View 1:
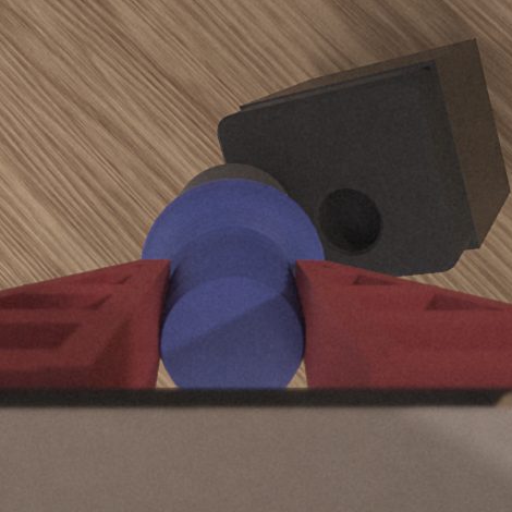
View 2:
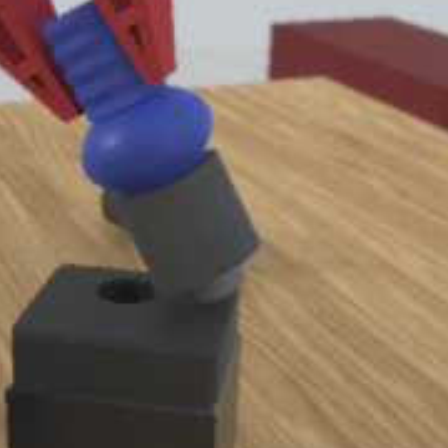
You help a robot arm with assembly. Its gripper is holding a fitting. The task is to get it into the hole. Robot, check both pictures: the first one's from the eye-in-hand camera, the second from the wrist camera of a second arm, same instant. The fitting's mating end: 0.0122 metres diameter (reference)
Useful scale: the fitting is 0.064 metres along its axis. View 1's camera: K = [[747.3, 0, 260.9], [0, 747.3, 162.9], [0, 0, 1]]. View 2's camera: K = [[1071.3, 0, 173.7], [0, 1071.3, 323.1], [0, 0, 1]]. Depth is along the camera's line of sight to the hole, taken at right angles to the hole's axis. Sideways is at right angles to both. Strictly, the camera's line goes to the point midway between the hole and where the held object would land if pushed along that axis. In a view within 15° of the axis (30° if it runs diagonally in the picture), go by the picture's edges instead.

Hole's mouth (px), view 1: (347, 221)
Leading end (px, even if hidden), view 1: (233, 217)
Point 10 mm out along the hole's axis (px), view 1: (329, 238)
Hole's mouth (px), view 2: (126, 290)
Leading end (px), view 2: (221, 289)
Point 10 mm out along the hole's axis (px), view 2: (127, 248)
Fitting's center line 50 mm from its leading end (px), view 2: (113, 73)
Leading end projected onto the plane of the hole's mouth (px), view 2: (220, 310)
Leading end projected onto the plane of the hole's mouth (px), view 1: (244, 209)

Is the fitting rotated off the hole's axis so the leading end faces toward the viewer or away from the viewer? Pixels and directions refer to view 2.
Toward

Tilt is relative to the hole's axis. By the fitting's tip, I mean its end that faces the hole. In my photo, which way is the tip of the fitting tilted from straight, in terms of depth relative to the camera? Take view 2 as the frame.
Toward the camera

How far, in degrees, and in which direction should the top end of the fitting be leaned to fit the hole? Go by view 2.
28° to the right

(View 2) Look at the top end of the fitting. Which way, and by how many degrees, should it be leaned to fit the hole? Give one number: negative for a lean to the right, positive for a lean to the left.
-28°

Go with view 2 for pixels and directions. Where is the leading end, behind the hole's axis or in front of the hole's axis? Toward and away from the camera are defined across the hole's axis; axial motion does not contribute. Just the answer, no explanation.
In front

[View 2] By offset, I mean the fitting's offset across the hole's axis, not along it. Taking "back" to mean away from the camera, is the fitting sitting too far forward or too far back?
too far forward

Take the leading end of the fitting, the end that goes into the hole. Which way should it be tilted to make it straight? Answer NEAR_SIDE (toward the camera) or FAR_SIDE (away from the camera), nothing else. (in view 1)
NEAR_SIDE
